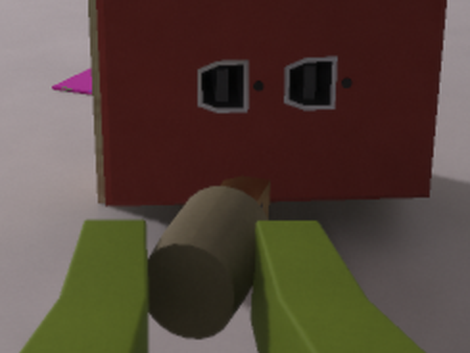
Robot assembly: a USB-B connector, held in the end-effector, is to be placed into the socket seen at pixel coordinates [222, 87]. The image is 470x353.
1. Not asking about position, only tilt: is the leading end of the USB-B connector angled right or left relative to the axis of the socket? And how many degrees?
right, 20°
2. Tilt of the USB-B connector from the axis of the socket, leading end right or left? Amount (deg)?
right, 20°
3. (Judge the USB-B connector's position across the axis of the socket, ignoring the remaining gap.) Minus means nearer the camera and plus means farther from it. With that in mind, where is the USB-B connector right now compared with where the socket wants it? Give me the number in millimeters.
+6.6 mm
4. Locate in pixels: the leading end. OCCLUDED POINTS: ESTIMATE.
[246, 199]
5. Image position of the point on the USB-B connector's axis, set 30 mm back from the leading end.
[188, 289]
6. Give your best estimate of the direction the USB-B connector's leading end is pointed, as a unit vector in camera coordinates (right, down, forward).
[0.39, -0.37, 0.84]
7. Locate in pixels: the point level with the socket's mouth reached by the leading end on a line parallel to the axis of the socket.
[224, 120]
